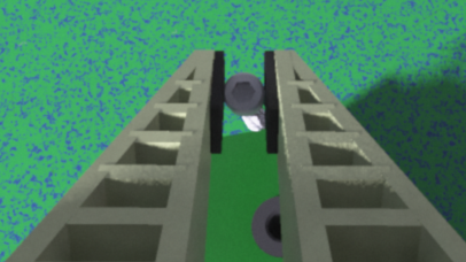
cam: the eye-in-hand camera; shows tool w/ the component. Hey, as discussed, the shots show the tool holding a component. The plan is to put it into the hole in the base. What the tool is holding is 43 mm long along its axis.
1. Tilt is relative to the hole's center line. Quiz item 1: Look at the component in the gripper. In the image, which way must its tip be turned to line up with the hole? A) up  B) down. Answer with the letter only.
B

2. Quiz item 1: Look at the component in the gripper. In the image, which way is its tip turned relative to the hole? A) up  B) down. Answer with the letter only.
A

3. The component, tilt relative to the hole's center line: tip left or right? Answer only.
Right

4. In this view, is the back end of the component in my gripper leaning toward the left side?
Yes

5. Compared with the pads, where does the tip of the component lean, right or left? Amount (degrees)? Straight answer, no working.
4.9° right

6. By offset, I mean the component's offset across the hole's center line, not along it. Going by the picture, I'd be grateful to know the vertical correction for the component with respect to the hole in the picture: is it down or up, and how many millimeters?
Down, 27.4 mm

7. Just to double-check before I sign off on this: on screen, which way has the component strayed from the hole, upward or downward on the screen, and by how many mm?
Upward, 27.4 mm

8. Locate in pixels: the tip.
[256, 120]

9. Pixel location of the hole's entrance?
[281, 225]

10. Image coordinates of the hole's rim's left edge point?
[268, 226]

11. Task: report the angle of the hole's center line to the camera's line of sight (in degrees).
10.9

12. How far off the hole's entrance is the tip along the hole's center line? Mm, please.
Can't tell exactly from nearly end-on: probably 0 to 21 mm. A look from the side would help.

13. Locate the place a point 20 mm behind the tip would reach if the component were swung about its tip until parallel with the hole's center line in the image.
[255, 94]

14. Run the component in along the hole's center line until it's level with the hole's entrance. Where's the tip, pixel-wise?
[256, 132]
